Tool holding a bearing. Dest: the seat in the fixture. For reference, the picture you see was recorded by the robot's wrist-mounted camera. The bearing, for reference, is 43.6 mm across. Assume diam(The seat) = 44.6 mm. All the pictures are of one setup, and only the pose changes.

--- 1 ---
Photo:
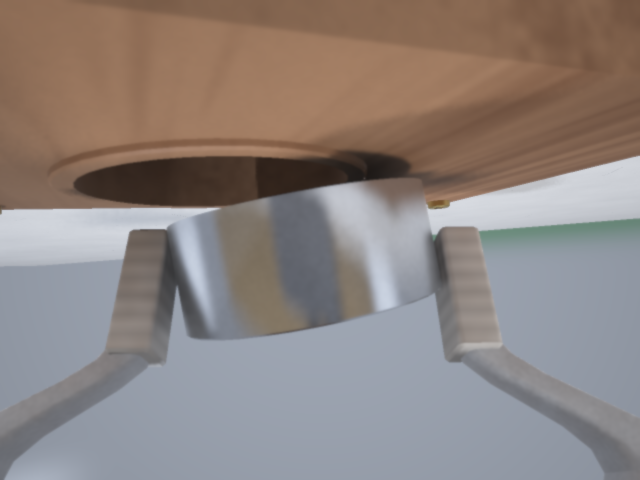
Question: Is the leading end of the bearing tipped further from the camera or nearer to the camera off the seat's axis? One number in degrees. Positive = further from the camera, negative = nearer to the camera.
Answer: -2
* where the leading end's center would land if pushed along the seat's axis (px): (294, 183)
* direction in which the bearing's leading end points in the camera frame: [-0.19, -0.98, 0.01]
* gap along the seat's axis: 4.2 mm

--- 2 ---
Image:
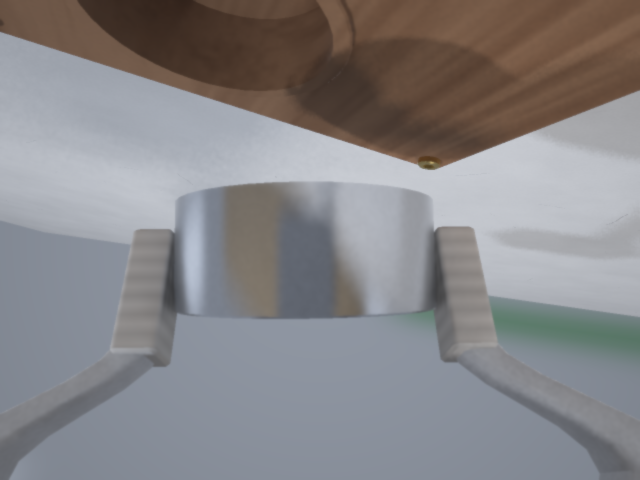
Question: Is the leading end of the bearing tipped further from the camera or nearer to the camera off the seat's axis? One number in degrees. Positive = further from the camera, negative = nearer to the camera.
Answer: -3
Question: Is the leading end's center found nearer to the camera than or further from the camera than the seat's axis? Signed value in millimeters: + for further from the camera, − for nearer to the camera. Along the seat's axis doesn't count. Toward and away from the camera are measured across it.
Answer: 1.2
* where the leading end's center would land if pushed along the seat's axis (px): (330, 64)
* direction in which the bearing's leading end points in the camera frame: [-0.01, -1.00, 0.08]
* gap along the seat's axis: 27.4 mm
